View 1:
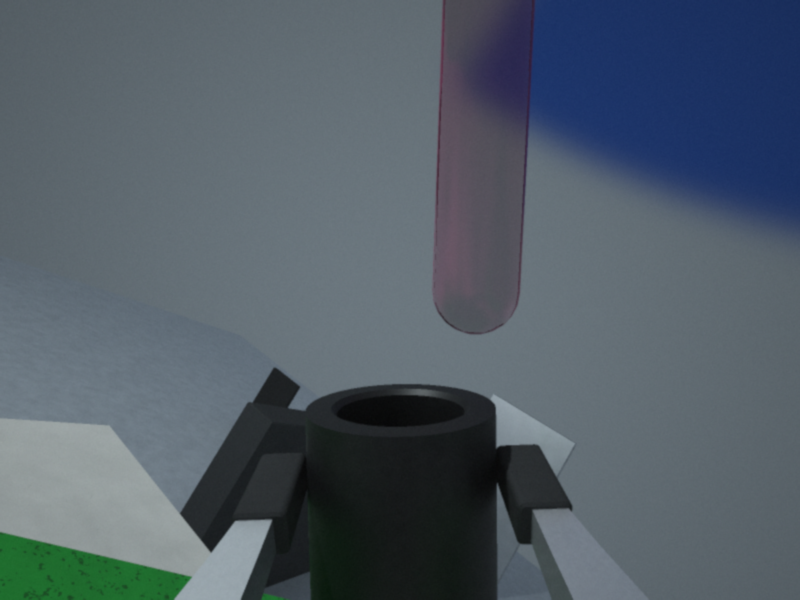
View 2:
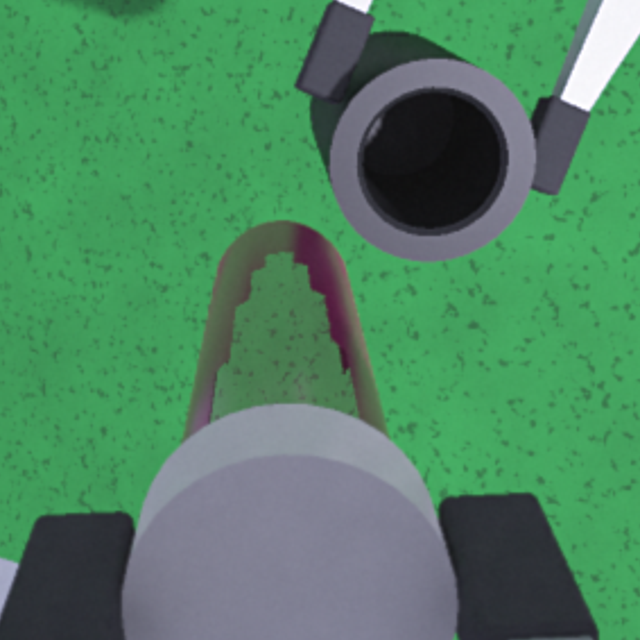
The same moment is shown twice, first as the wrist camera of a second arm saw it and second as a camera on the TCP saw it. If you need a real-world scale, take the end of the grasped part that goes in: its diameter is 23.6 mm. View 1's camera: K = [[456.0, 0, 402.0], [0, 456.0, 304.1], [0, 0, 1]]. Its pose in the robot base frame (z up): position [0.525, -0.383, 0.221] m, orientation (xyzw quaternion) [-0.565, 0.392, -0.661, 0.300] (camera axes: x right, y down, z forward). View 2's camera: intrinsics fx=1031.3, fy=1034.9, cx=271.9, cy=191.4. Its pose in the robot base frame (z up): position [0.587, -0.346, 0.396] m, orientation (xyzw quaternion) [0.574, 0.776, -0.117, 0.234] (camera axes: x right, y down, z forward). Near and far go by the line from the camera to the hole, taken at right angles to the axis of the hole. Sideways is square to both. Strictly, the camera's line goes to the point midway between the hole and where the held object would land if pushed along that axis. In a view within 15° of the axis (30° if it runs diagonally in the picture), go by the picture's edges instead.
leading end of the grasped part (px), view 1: (473, 333)
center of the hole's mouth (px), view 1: (400, 404)
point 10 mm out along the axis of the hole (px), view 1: (399, 358)
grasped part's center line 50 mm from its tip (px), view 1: (481, 146)
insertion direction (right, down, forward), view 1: [0.02, 1.00, 0.05]
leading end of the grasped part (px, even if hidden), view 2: (281, 269)
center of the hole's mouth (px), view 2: (432, 162)
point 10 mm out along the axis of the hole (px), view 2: (442, 174)
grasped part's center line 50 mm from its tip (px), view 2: (283, 367)
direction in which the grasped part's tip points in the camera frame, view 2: [0.00, -0.19, 0.98]
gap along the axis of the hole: 1.19 cm
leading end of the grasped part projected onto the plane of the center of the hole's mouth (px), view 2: (279, 250)
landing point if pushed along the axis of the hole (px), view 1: (474, 376)
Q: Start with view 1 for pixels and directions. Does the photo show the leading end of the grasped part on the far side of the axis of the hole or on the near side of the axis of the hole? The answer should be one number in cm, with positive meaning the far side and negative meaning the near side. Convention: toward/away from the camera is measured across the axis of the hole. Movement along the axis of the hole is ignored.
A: 2.97
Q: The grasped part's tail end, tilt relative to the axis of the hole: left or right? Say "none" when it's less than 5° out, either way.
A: none
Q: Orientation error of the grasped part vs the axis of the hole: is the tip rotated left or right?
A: left
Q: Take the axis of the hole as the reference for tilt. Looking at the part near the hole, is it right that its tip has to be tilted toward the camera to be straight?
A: Yes
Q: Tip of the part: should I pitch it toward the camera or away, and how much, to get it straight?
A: Toward, 2°
